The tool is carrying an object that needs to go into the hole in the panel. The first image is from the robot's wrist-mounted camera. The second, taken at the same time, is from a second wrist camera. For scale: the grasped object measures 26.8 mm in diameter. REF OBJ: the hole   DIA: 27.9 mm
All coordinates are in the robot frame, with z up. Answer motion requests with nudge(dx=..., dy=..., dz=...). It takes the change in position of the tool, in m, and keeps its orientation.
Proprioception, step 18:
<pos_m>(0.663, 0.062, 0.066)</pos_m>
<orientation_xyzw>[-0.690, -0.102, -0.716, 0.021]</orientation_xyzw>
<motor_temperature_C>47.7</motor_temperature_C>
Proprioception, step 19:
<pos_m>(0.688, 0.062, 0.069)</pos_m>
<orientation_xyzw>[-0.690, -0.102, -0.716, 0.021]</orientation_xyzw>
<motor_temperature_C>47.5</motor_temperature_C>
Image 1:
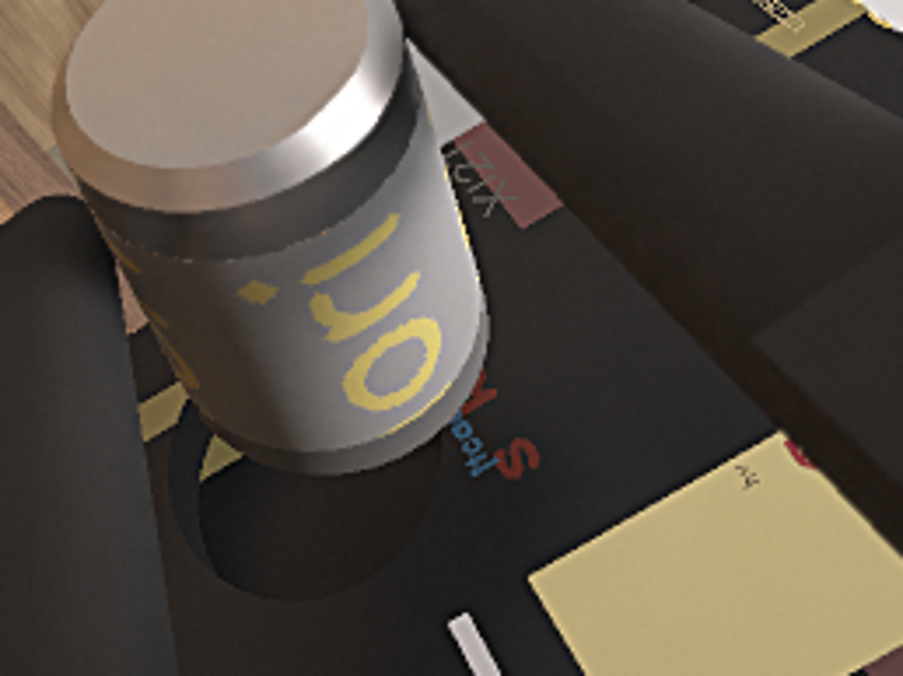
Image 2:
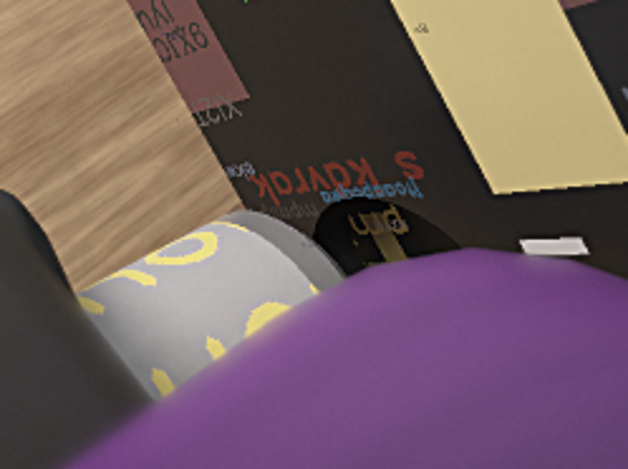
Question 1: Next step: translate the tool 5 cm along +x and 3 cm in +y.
nudge(dx=0.050, dy=0.030, dz=0.000)
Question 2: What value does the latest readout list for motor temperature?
47.5 C
